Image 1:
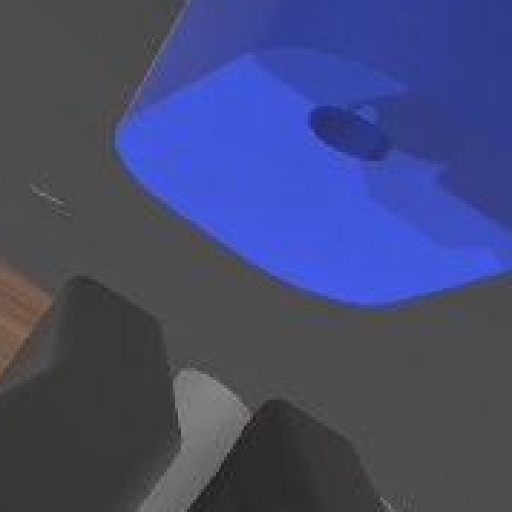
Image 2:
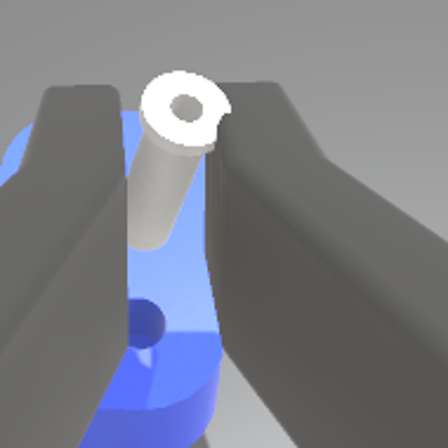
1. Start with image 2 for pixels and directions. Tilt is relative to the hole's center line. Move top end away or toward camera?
toward

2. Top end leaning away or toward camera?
away

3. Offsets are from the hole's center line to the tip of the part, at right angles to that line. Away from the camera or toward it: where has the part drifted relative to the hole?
Toward it

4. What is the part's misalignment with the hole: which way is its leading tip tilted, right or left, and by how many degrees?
Left, 11 degrees

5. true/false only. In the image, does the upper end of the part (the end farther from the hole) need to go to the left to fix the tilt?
true
